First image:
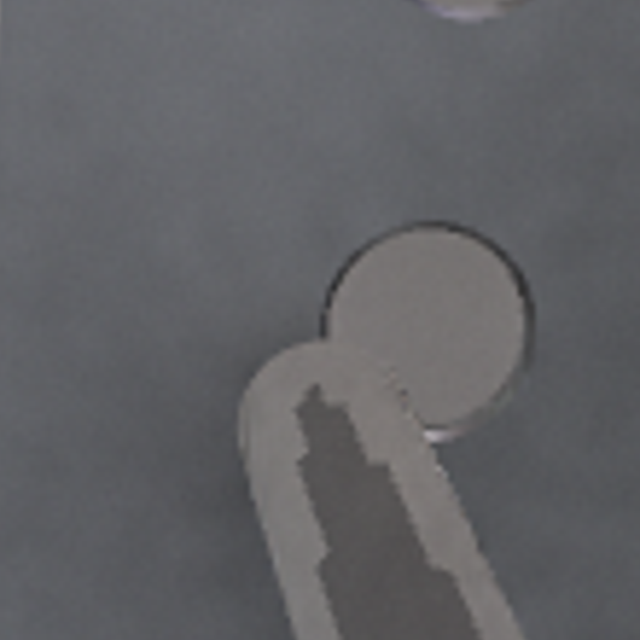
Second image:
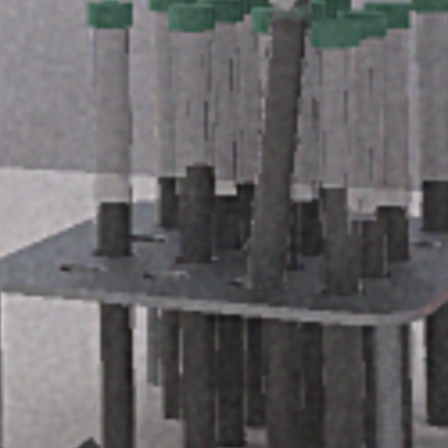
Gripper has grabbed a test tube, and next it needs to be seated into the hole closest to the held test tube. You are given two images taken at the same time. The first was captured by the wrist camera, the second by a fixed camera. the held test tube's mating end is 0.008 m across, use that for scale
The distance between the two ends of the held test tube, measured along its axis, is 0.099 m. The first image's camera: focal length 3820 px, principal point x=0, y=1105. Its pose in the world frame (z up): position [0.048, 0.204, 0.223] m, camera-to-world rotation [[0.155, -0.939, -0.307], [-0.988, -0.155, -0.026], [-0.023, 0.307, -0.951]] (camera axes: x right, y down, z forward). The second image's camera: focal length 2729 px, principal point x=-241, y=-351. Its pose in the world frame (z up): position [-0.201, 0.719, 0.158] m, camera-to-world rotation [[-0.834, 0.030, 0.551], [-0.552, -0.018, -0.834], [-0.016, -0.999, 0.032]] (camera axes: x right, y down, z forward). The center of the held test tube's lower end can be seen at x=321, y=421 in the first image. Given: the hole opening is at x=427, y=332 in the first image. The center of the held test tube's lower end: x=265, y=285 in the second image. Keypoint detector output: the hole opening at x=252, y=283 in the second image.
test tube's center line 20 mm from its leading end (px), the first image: x=367, y=538
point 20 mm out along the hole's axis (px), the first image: x=468, y=388
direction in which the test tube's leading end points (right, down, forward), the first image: [-0.02, -0.41, 0.91]
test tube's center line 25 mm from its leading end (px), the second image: x=276, y=163
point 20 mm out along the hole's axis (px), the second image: x=250, y=185
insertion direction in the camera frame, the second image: [0.02, 1.00, -0.03]
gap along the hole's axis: 0.6 mm
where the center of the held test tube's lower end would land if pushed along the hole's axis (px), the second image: x=265, y=288
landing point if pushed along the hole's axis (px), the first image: x=320, y=419
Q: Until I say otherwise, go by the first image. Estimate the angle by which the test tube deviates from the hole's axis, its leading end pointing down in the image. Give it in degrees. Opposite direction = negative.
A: -6
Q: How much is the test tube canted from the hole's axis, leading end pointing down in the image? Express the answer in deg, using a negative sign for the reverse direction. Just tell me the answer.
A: -6
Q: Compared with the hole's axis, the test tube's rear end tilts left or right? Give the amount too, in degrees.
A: 2 degrees right
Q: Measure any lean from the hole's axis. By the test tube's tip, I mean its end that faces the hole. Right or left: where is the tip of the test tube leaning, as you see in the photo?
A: left
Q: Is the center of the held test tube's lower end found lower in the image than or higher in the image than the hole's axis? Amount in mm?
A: 4.0 mm lower
